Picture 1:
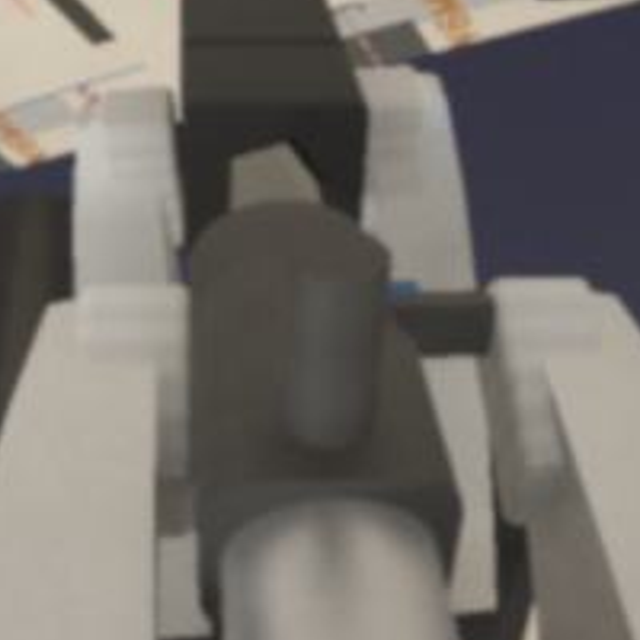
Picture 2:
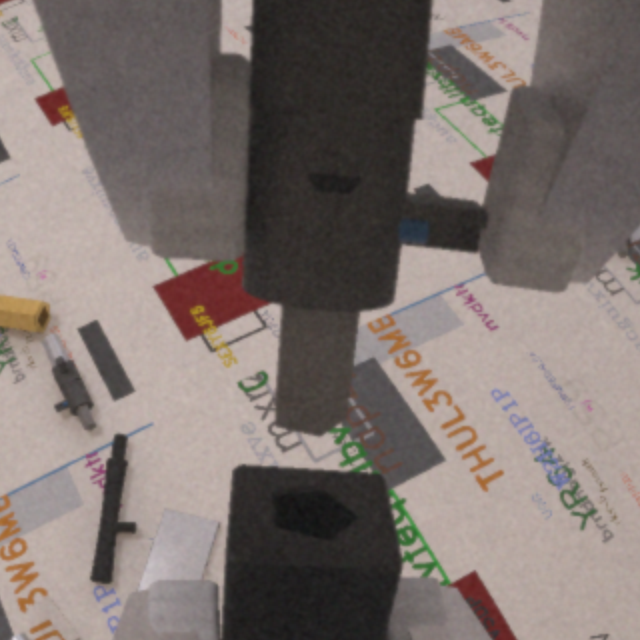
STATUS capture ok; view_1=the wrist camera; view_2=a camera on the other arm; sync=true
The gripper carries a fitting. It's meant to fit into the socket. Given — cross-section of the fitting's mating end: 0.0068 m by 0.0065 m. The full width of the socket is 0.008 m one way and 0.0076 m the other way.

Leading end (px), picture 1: (269, 181)
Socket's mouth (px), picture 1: (275, 184)
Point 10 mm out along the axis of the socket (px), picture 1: (285, 244)
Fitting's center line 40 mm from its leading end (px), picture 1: (329, 560)
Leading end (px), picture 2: (306, 418)
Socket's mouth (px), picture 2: (313, 510)
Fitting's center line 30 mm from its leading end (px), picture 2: (335, 71)
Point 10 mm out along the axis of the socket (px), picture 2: (325, 412)
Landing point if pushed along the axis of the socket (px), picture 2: (299, 485)
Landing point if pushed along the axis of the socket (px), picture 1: (262, 141)
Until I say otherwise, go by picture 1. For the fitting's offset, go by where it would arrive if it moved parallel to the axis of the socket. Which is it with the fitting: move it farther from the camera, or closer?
Move it farther from the camera, 4.0 mm.
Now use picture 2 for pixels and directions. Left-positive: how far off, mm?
1.5 mm
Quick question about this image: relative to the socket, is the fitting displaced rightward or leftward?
It's displaced leftward.
